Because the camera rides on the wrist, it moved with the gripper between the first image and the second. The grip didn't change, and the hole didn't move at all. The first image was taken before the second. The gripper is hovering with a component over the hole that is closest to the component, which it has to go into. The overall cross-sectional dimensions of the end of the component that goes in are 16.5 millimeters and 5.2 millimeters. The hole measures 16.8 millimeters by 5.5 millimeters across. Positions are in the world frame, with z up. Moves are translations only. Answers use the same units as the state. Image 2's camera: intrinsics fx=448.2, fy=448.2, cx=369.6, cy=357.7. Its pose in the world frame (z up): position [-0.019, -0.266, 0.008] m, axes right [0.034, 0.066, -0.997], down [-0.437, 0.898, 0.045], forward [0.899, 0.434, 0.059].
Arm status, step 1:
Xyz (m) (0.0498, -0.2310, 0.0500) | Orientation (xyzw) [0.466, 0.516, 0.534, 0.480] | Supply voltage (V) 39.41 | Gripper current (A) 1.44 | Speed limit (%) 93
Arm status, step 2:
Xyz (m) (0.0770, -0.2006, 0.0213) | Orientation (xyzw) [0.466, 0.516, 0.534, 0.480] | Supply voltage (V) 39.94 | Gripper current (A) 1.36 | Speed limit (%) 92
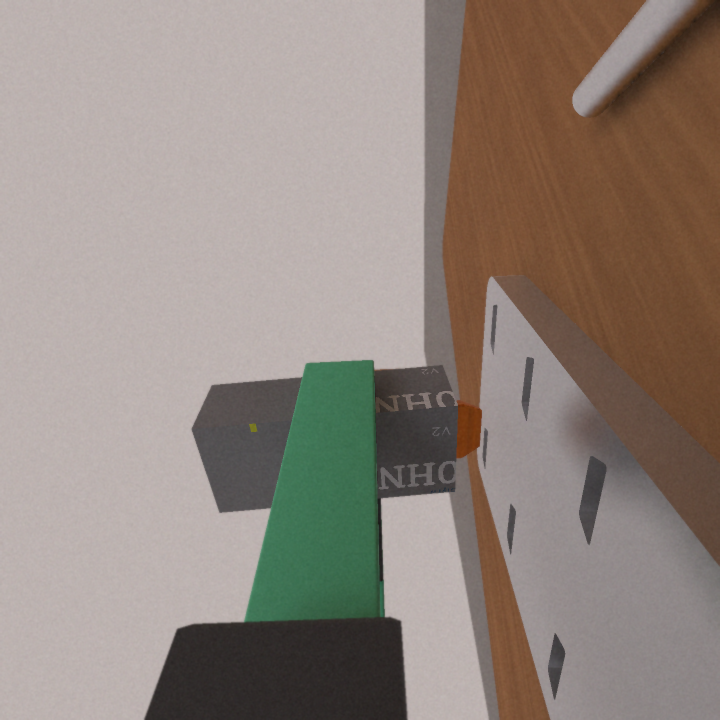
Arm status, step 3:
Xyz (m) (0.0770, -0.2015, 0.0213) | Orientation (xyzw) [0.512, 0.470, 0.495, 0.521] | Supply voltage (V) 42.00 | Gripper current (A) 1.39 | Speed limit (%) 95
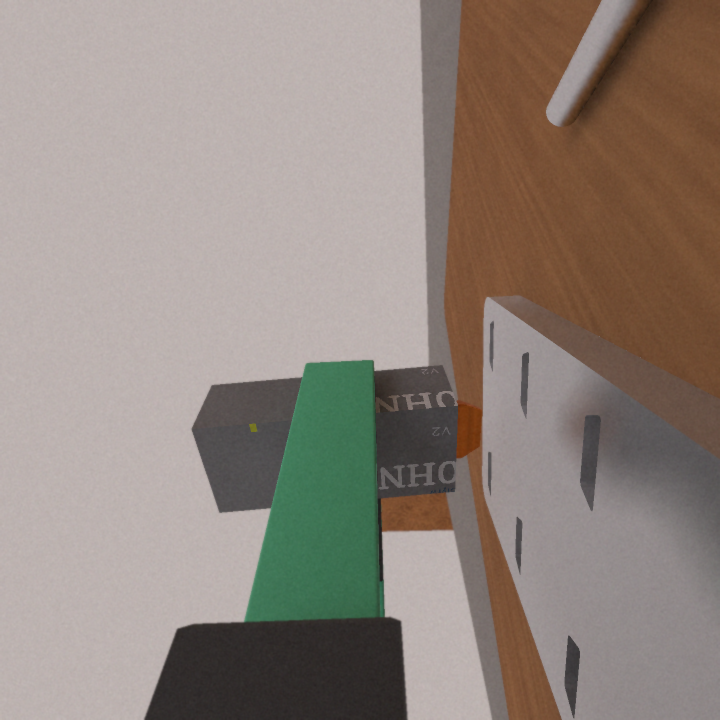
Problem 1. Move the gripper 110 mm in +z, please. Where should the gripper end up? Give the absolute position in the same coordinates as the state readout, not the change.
(0.0770, -0.2015, 0.1313)
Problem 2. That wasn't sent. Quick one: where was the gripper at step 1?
(0.0498, -0.2310, 0.0500)
